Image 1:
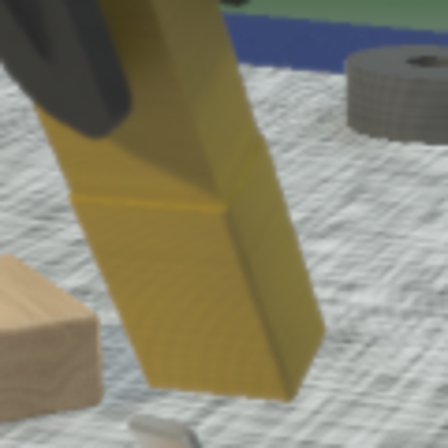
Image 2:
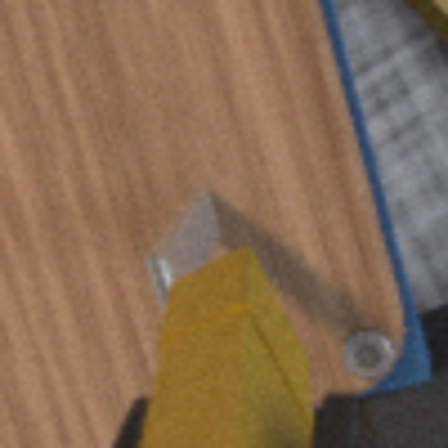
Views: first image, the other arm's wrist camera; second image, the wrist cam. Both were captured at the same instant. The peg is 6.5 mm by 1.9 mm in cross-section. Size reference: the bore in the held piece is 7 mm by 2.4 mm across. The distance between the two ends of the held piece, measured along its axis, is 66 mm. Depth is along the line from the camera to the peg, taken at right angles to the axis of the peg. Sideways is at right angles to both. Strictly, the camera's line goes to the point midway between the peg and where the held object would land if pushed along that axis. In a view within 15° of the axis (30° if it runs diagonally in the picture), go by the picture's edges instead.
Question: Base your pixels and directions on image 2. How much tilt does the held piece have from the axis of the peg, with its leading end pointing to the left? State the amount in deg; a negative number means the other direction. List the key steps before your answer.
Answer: Leading end at [240, 322]
30 mm back along its center line: [234, 424]
If it were straight, that would be at [203, 417]
The difference has a component of 31.0 px to the right
At about 12.24 px/mm, that's 31.0 / 12.24 = 2.5 mm
Its rear end leans asin(2.5 / 30) = 5° that way, so its leading end points to the left
Answer: 5
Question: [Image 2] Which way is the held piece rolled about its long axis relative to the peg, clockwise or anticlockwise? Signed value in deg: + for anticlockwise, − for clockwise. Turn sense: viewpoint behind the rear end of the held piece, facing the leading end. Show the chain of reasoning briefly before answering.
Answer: Across its leading end, its midline runs from [200, 341] to [280, 303]
Matched to the peg, that would run from [197, 334] to [283, 310]
So it's rolled about 11° anticlockwise
Answer: 11
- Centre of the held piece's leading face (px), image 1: [238, 359]
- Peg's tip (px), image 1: [158, 424]
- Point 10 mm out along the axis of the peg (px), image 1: [113, 345]
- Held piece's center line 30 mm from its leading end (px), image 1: [130, 69]
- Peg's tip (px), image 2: [162, 286]
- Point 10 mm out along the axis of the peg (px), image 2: [147, 311]
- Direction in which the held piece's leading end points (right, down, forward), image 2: [-0.10, -0.38, 0.92]
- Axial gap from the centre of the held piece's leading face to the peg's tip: 2.1 mm
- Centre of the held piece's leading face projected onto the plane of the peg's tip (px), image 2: [242, 316]
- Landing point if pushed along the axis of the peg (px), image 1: [247, 376]
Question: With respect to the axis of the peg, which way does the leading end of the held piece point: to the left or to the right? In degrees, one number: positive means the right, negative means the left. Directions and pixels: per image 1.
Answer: -5
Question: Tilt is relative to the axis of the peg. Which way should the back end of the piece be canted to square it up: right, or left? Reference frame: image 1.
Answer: It should be canted left.
